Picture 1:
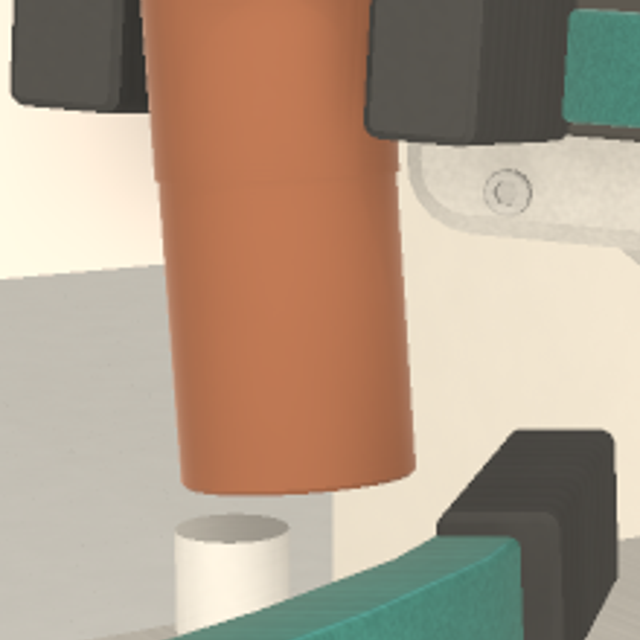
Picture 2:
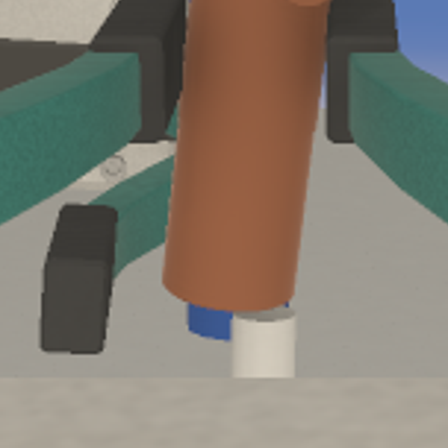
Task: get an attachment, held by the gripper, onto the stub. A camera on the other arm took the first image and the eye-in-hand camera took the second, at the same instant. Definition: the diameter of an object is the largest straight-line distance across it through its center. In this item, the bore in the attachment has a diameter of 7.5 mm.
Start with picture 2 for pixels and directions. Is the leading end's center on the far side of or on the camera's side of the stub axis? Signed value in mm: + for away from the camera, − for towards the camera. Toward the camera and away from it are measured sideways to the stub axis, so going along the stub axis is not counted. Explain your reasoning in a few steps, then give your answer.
Picture 2: leading end at (228, 287), stub at (264, 312)
Picture 1: leading end at (300, 479), stub at (232, 528)
Let g be the gap along the axis, d the offset away from picture 2's camera, and s the offset to the right in picture 2
s ≈ -4.0 mm
In picture 2 it looks 2.6 mm out along the axis: 0.96 g + 0.27 d = 2.6
In picture 1 it looks 3.0 mm out along the axis: 0.96 g - 0.25 d + 0.08 s = 3.0
Solving: g = 3.1 mm, d = -1.4 mm
=> -1.4
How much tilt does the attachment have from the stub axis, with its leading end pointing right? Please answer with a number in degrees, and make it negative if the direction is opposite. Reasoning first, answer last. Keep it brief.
Leading end at (228, 287)
30 mm back along its center line: (259, 17)
If it were straight, that would be at (233, 11)
The difference has a component of 25.7 px right
At about 9.56 px/mm, that's 25.7 / 9.56 = 2.7 mm
Its top leans asin(2.7 / 30) = 5° that way, so its leading end points left
=> -5
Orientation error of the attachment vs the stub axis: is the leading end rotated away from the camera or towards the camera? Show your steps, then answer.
If it were straight, the attachment would be seen about 75° from end-on
It's seen about 69° from end-on
Its top leans 75 - 69 = 6° towards the camera, so its leading end points away from the camera
=> away
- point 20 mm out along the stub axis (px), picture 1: (227, 211)
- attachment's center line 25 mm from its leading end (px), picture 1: (271, 76)
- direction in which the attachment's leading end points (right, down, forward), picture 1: [0.03, 0.99, 0.15]
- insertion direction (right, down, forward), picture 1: [-0.05, 0.97, 0.25]
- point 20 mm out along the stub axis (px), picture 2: (268, 132)
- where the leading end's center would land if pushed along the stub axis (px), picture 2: (227, 315)
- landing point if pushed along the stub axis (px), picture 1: (300, 527)
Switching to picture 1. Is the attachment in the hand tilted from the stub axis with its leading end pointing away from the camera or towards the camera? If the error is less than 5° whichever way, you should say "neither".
towards
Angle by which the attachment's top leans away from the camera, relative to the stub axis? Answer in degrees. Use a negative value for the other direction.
7
